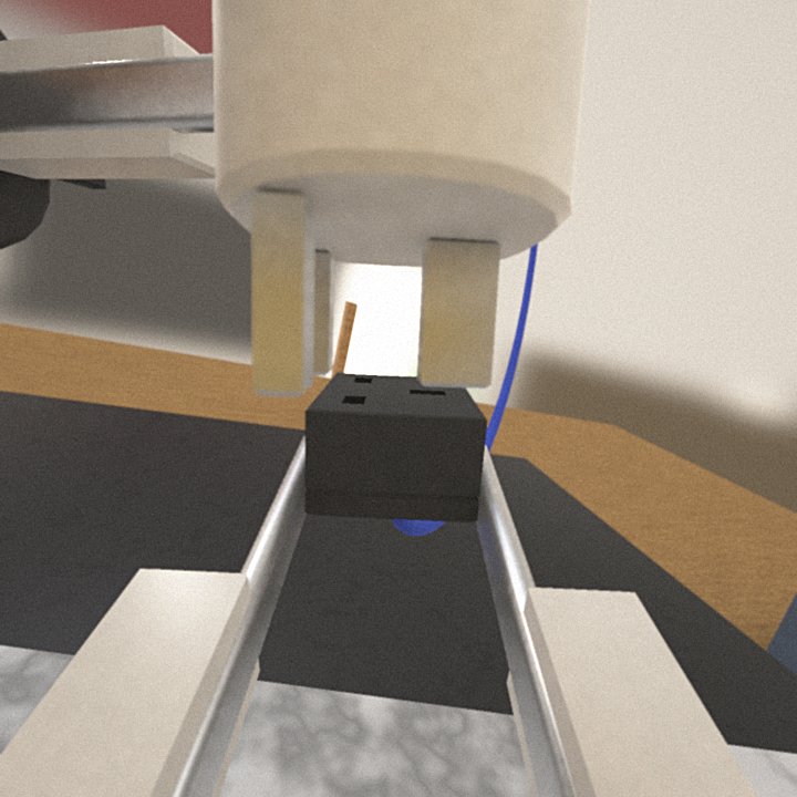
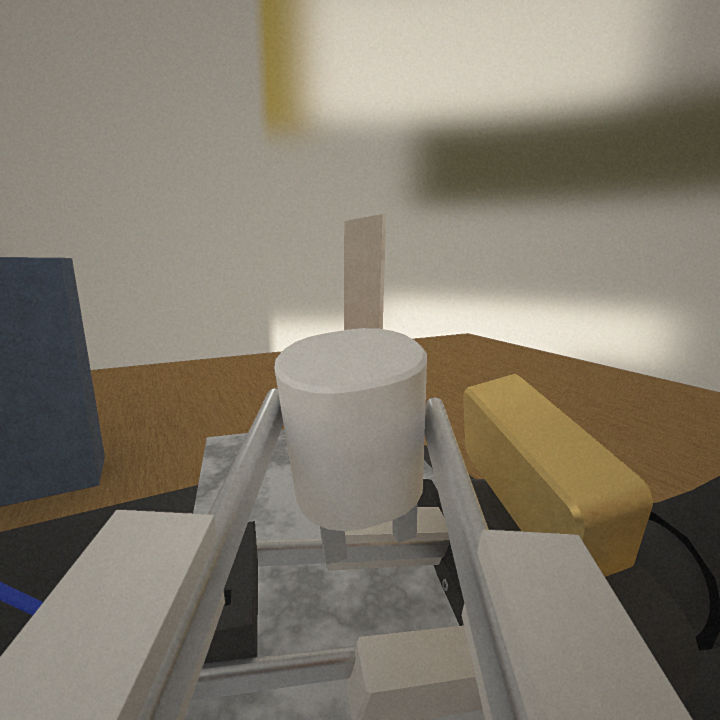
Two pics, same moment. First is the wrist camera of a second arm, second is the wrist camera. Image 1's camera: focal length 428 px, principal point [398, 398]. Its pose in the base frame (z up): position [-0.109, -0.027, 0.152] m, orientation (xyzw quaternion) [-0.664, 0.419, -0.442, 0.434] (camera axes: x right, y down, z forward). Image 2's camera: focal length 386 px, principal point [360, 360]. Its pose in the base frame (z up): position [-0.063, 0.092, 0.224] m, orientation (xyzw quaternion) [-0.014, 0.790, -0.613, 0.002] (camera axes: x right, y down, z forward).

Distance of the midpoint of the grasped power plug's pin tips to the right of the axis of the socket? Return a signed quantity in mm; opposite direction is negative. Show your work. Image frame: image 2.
Tip at [361, 521], socket at [183, 575]
Gap along the axis ≈ 13.3 mm
Pushed straight in, it lands at [359, 551]
Its miss has a component of 177.4 px to the right
Scale that way ≈ 3.22 px/mm
Offset = 177.4 / 3.22 = 55.1 mm
=> 55.1

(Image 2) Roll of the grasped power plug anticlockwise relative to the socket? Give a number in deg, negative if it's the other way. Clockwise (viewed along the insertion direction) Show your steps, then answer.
Across its tip, its midline runs from [318, 534] to [402, 510]
Matched to the socket, that would run from [317, 531] to [403, 512]
So it's rolled about 4° anticlockwise
=> 4

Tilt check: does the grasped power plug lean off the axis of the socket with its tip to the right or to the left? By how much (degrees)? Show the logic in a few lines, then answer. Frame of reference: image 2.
Tip at [361, 521]
50 mm back along its center line: [352, 388]
If it were straight, that would be at [372, 385]
The difference has a component of 19.9 px to the left
At about 3.62 px/mm, that's 19.9 / 3.62 = 5.5 mm
Its back end leans asin(5.5 / 50) = 6° that way, so its tip points to the right
=> Right, 6°

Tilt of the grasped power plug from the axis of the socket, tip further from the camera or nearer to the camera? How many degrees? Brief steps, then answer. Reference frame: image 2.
Tip at [361, 521]
50 mm back along its center line: [352, 388]
If it were straight, that would be at [372, 385]
The difference has a component of 0.8 px nearer to the camera
At about 1.98 px/mm, that's 0.8 / 1.98 = 0.4 mm
Its back end leans asin(0.4 / 50) = 0° that way
=> 0°
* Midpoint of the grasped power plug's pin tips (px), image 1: [387, 383]
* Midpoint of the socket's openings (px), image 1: [397, 390]
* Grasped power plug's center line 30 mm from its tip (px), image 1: [398, 101]
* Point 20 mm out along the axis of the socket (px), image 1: [401, 308]
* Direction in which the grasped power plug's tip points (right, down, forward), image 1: [-0.04, 0.99, 0.13]
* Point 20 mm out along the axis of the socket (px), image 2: [174, 528]
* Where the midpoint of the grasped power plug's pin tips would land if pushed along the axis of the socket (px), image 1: [383, 490]
